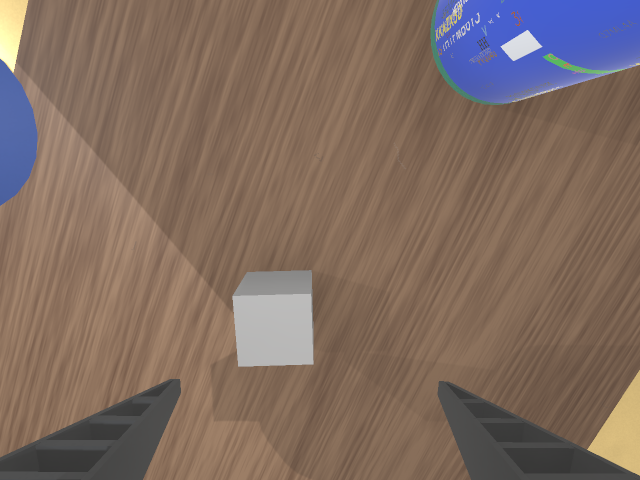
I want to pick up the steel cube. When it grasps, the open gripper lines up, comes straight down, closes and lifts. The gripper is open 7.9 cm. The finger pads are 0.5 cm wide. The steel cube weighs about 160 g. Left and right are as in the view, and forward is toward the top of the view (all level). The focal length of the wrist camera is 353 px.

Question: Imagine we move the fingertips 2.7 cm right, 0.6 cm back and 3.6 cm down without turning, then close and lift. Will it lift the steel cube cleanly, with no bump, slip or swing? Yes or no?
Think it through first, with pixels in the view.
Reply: Open fingertips: (281, 343) and (472, 345)
Their height above the table: 1.0 cm
Way in: a finger hits the steel cube at (272, 359).
Answer: No
